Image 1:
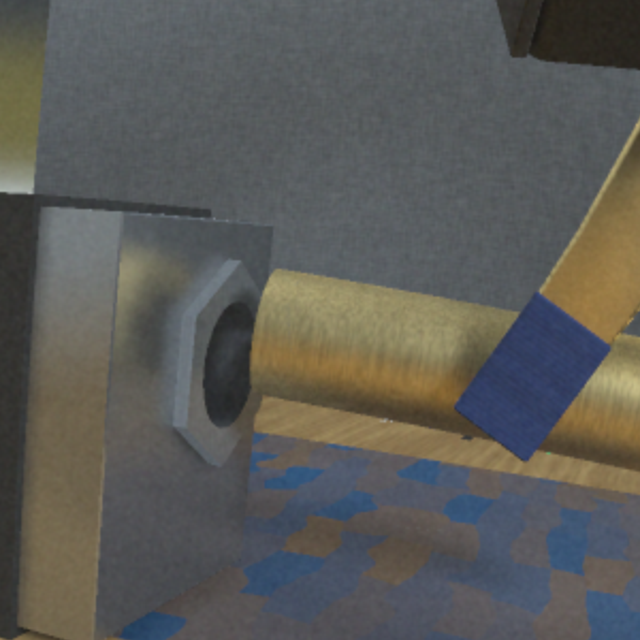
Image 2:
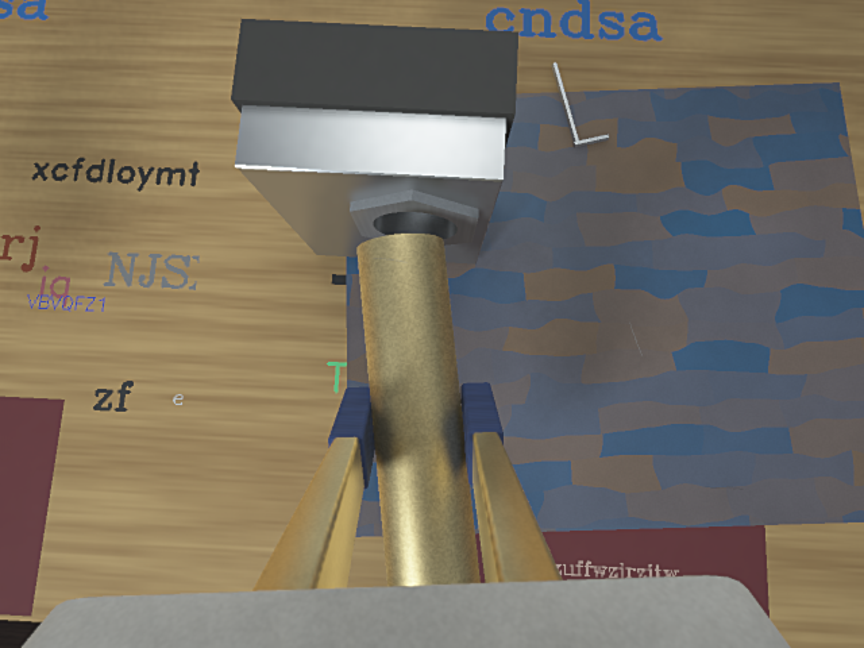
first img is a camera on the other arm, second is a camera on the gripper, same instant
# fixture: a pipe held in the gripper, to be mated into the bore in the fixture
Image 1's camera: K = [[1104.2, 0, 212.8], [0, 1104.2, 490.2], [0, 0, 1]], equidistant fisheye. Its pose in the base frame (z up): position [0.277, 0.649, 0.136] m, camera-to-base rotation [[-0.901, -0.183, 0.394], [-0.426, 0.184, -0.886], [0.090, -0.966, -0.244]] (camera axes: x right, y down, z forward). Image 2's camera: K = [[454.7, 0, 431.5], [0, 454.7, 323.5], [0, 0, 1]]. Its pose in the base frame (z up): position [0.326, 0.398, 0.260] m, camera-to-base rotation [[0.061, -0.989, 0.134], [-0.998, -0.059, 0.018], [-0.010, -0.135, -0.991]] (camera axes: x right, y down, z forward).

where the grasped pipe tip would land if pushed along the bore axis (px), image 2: (402, 217)
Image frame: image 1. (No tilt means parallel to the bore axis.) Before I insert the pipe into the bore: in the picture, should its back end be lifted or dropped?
Lifted
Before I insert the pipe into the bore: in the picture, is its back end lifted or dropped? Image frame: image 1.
Dropped
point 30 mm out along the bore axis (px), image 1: (350, 383)
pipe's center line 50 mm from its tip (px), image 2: (415, 394)
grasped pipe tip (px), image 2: (400, 246)
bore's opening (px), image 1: (231, 365)
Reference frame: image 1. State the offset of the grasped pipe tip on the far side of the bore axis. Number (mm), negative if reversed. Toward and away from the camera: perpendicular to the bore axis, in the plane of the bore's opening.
-5.1
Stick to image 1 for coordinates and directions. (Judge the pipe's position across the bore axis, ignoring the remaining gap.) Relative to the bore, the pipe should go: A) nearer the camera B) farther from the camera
B
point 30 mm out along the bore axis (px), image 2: (409, 309)
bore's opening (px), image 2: (415, 228)
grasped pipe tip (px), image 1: (268, 331)
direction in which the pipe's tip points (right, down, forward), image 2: [-0.10, -0.99, 0.08]
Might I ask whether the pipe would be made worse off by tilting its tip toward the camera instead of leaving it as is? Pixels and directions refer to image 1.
Yes
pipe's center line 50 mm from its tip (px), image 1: (482, 372)
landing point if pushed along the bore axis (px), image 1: (228, 326)
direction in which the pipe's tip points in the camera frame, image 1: [-0.95, -0.20, 0.23]
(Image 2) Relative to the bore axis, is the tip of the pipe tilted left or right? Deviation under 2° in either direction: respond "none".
left
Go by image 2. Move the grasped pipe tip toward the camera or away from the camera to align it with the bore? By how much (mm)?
away, 9.2 mm
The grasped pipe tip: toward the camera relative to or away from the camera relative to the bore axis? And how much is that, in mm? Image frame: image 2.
toward, 9.2 mm
